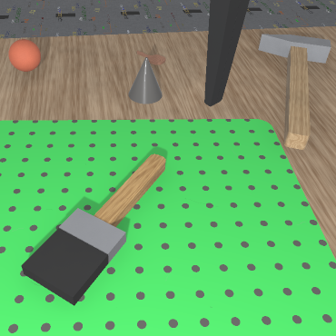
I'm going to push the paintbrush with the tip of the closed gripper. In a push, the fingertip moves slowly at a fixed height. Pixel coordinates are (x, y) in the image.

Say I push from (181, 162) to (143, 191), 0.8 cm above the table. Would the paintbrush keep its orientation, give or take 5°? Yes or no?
Yes
